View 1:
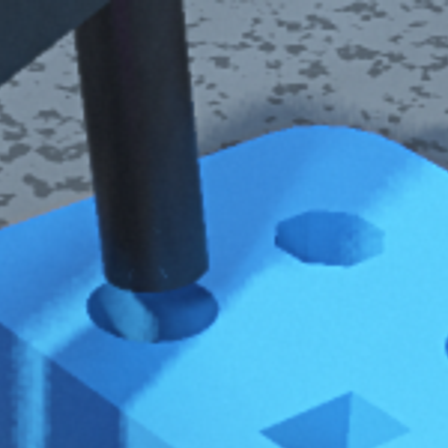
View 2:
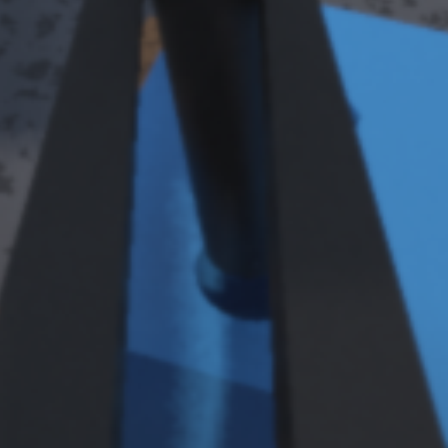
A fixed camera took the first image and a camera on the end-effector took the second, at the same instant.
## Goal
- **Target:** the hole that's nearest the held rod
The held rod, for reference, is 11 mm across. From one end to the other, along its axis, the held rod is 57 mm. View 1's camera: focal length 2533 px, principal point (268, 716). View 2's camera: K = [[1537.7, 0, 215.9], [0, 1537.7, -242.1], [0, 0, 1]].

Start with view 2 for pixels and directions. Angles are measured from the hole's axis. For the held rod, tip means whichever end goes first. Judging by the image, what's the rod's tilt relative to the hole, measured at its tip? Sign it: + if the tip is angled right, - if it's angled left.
8°
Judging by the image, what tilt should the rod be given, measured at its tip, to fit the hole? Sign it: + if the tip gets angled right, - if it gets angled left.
-8°
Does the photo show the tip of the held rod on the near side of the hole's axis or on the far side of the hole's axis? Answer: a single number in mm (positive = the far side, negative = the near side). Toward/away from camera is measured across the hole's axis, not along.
+1
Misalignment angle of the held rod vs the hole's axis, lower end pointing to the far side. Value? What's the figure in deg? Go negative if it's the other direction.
+1
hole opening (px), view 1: (152, 307)
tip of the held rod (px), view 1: (156, 268)
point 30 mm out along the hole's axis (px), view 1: (158, 37)
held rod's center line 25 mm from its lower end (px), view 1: (130, 36)
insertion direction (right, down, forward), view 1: [-0.05, 0.76, 0.64]
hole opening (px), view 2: (255, 270)
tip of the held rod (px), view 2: (250, 238)
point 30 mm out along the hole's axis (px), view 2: (261, 82)
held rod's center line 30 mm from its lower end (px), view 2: (216, 50)
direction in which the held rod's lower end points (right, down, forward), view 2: [0.13, 0.82, 0.55]
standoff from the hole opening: 4 mm
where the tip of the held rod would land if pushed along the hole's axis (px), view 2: (250, 259)
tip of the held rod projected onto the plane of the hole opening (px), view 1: (155, 299)
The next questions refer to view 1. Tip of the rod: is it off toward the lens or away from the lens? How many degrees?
Toward the lens, 4°
